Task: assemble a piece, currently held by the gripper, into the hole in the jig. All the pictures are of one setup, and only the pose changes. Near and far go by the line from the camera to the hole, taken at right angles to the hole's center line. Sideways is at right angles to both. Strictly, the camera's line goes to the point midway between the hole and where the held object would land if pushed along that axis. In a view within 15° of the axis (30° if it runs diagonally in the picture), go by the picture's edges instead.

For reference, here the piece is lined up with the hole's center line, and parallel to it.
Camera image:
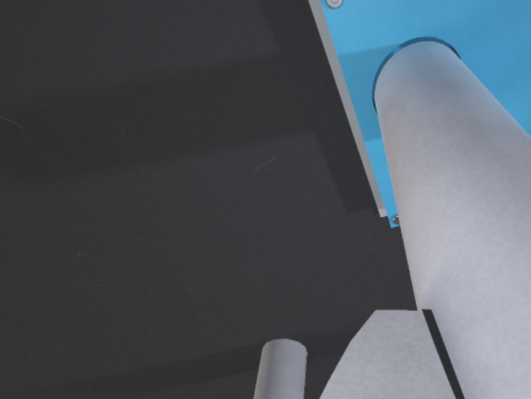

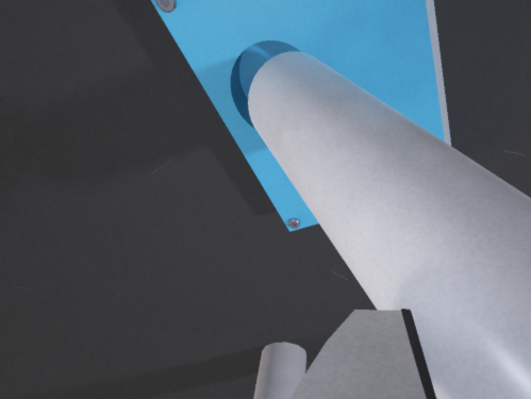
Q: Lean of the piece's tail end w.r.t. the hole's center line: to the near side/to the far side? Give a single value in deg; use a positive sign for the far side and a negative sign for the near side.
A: -11
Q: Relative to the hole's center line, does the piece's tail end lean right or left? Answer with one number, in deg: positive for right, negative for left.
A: 23
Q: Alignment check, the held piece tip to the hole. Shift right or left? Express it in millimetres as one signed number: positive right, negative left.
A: -7.8
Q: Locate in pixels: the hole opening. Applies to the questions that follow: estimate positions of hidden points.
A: (276, 93)
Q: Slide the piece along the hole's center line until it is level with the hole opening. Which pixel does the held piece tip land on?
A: (296, 95)
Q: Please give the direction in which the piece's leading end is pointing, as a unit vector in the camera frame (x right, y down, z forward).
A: [-0.41, -0.64, 0.65]
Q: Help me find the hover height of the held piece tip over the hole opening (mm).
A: 10.1 mm

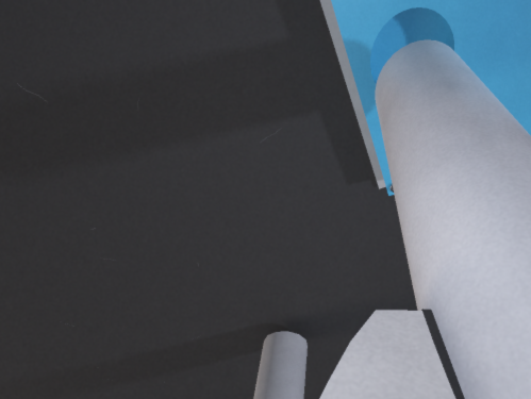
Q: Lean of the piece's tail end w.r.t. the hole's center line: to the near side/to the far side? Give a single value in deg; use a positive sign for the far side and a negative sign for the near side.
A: 0
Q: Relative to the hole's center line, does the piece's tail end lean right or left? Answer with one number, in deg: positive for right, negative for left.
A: 0
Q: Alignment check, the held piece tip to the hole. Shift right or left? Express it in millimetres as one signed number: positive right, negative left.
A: 3.4
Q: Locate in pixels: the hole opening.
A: (411, 58)
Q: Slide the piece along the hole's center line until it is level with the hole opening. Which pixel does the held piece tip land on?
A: (409, 71)
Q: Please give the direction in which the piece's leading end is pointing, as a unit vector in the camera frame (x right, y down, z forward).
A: [0.02, -0.71, 0.70]
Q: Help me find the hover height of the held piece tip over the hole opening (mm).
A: 27.6 mm

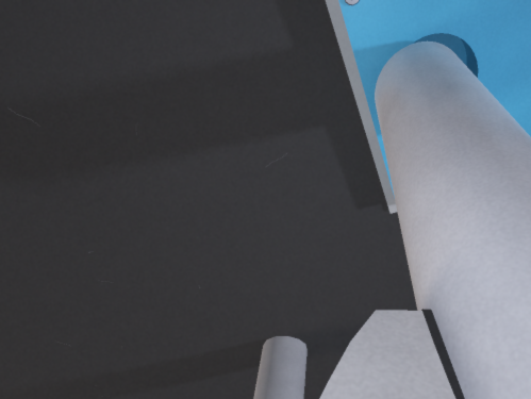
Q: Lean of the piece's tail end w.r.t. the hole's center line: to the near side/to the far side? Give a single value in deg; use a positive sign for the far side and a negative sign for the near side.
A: 0
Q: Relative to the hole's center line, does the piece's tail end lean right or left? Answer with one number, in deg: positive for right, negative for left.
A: 0
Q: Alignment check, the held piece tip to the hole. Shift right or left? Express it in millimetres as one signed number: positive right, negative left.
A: 5.6
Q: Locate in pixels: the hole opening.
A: (431, 86)
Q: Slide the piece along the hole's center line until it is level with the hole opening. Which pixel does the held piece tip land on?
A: (416, 87)
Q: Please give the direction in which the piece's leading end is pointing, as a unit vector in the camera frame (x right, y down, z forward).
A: [0.02, -0.71, 0.71]
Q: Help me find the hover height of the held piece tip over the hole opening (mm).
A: 6.1 mm
